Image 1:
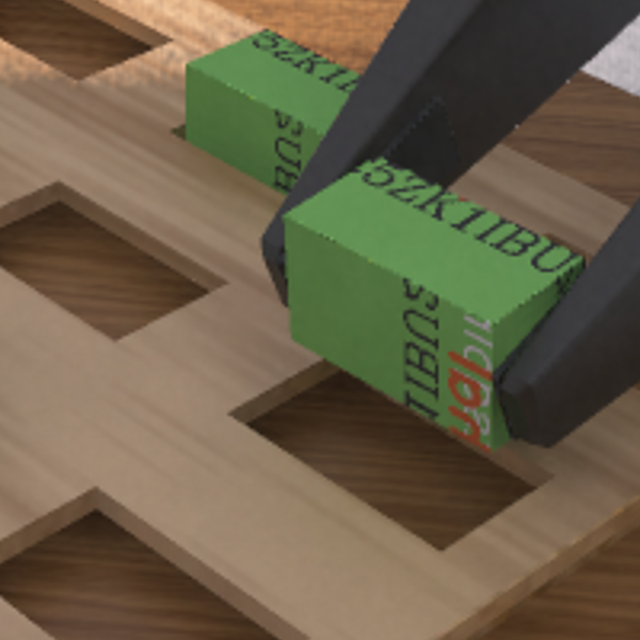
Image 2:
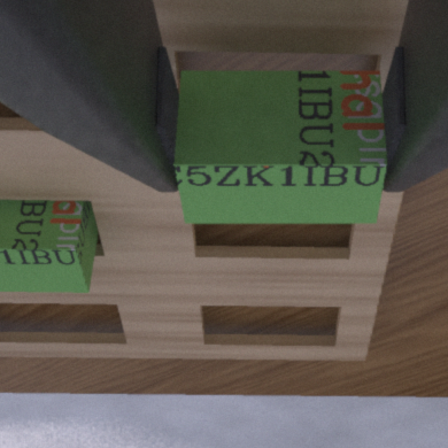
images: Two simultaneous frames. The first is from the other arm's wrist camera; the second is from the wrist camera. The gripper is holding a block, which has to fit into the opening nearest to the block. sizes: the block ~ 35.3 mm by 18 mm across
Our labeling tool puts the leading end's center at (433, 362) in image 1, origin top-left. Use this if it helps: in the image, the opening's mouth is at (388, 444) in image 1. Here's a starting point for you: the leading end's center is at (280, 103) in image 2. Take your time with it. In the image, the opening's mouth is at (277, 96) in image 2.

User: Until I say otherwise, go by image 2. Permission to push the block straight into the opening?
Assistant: Not yet. Tilt the block's tail end 5 deg closer to the camera, pivoting on its leading end. Move the block 7.5 mm farther from the camera. Then slide it straight in.
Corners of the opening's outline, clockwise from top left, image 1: (226, 413), (341, 348), (555, 476), (441, 552)
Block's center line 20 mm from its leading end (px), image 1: (432, 241)
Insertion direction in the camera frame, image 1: [-0.02, 0.84, 0.54]
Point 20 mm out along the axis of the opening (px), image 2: (276, 171)
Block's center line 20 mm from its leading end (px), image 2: (280, 191)
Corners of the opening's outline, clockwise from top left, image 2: (174, 50), (381, 54), (368, 136), (182, 133)
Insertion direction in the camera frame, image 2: [0.00, -0.83, 0.56]
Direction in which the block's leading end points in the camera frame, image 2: [0.00, -0.87, 0.49]
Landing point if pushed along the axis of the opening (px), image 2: (280, 67)
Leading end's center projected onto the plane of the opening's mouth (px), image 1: (429, 422)
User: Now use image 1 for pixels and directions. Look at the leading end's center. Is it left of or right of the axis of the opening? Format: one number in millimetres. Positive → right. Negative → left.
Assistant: 5.4
